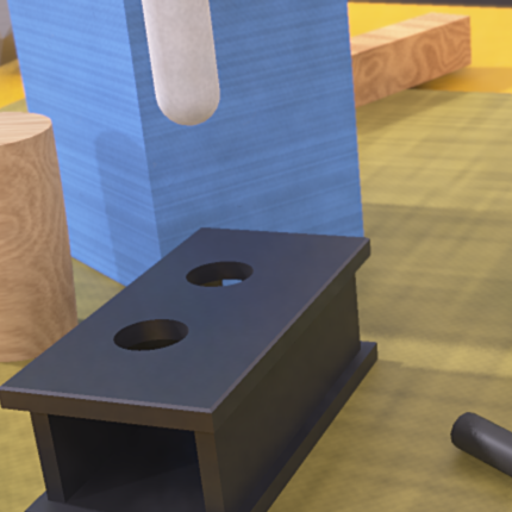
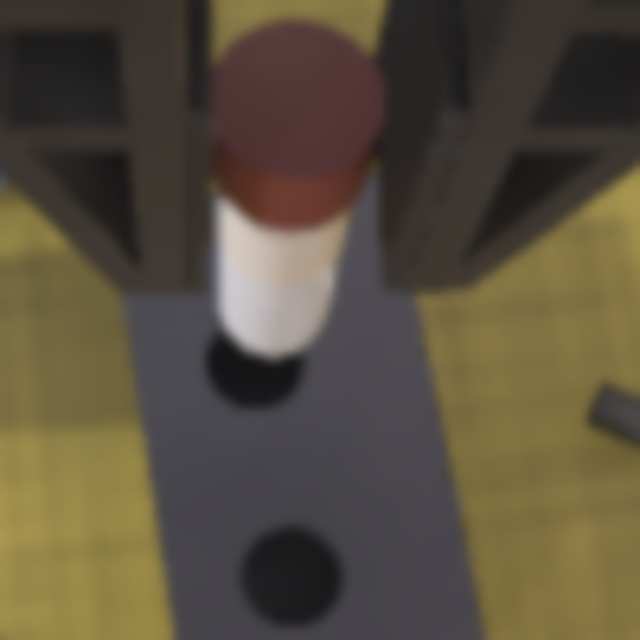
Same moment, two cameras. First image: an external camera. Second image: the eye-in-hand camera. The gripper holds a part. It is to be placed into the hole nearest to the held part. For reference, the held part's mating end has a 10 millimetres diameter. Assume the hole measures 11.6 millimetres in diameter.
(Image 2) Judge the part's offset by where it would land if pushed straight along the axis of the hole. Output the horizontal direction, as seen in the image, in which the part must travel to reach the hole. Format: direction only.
left

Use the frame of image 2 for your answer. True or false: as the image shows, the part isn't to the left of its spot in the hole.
True

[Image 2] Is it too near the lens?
Yes

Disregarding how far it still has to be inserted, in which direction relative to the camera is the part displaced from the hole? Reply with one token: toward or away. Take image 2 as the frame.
toward
